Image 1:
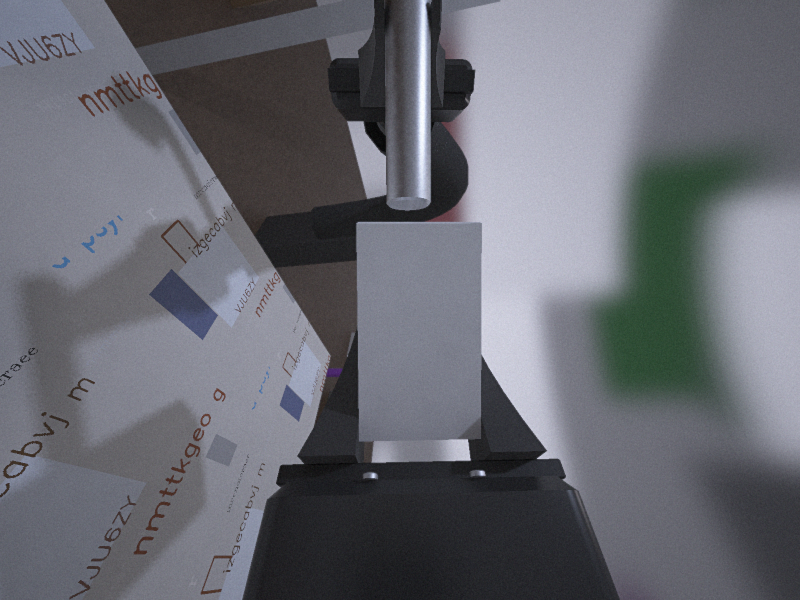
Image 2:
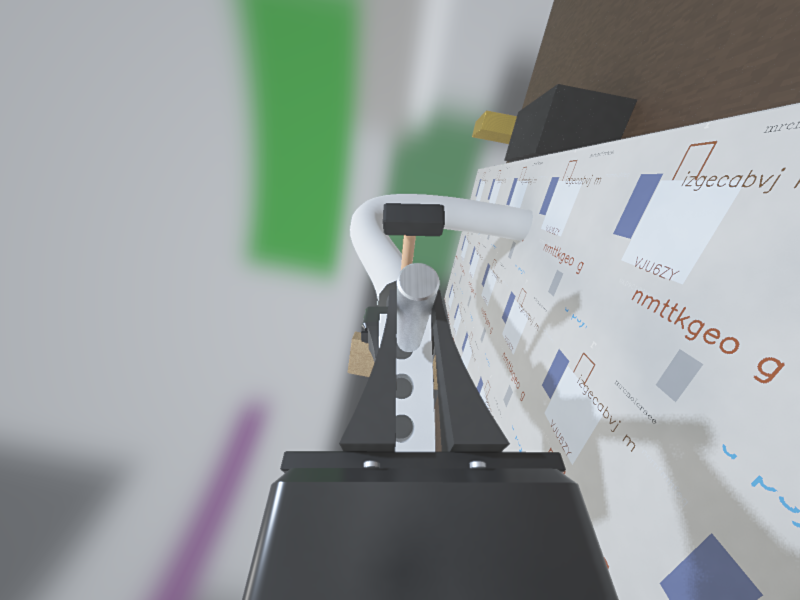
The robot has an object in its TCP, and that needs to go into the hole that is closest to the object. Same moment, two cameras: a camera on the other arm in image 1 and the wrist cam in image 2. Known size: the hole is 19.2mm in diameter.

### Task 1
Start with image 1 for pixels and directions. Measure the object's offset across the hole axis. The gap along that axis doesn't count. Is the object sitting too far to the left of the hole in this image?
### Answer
Yes

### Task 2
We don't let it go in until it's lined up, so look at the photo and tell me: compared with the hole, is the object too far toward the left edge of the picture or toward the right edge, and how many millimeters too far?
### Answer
Toward the left edge, 5 mm

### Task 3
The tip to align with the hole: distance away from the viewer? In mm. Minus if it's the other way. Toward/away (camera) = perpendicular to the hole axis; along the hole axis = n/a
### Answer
4

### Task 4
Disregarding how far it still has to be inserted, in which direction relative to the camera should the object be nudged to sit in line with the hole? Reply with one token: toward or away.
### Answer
away

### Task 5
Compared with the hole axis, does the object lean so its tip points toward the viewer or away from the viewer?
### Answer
Away

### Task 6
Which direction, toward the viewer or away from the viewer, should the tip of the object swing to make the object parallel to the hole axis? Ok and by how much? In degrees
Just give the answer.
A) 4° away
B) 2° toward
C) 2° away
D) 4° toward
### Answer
B
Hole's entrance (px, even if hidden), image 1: [419, 237]
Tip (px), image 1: [408, 205]
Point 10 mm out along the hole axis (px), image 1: [419, 214]
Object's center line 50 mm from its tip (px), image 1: [407, 84]
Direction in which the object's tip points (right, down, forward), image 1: [0.01, 1.00, 0.07]
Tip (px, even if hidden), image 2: [409, 340]
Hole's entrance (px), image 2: [401, 347]
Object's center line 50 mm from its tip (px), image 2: [412, 319]
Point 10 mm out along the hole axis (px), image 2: [402, 345]
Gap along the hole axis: 13 mm
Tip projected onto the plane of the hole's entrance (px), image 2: [408, 343]
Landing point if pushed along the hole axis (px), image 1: [408, 235]

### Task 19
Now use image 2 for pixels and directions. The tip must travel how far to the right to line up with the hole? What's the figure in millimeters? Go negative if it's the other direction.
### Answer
-5

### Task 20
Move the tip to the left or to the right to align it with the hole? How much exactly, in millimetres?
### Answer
Left, 5 mm
